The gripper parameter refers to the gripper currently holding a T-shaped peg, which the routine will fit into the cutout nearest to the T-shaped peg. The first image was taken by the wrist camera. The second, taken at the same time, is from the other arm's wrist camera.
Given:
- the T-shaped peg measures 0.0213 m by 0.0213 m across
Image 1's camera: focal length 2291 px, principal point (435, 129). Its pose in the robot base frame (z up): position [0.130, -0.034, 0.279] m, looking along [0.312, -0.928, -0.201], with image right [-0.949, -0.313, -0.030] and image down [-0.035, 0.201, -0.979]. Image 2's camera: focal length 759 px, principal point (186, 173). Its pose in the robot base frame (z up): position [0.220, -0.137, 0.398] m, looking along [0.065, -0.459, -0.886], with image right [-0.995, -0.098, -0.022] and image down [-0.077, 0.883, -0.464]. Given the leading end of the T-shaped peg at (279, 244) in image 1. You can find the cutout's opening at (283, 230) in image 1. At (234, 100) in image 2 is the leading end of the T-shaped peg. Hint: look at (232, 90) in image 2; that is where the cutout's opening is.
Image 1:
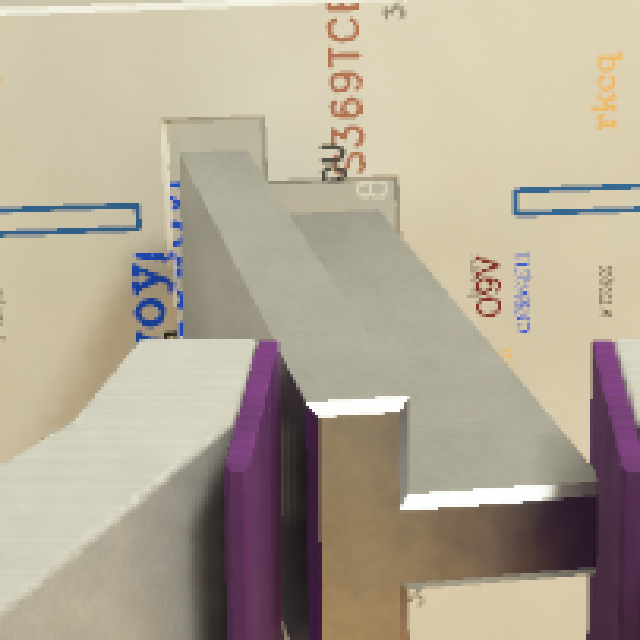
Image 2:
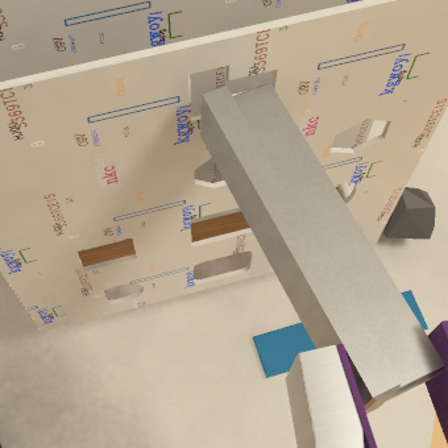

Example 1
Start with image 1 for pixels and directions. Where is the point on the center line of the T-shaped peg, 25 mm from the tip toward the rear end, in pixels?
(316, 305)
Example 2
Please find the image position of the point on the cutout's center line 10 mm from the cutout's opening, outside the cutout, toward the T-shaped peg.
(281, 253)
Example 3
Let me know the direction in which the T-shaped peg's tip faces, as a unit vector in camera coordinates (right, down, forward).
[-0.21, -0.19, 0.96]
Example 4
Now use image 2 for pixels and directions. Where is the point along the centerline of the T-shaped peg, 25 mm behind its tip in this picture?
(275, 171)
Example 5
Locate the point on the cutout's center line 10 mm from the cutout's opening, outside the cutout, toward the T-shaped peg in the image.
(243, 119)
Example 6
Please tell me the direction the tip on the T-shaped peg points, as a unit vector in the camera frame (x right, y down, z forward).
[-0.42, -0.80, 0.43]
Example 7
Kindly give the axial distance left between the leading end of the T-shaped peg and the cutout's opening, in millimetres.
2.8
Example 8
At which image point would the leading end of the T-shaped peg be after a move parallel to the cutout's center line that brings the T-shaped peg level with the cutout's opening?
(231, 92)
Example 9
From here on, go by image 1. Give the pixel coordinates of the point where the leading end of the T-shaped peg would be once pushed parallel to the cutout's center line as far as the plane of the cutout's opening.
(280, 238)
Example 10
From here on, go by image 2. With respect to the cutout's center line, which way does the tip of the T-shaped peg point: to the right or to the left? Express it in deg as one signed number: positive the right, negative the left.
-9.7
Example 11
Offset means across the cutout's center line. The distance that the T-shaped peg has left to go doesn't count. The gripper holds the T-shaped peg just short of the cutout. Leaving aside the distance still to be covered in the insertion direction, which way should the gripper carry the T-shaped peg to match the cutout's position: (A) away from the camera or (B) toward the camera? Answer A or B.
B
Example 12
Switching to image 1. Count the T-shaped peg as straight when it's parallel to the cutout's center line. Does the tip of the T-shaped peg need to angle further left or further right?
Further right
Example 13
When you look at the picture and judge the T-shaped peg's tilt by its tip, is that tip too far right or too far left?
The tip is too far left.
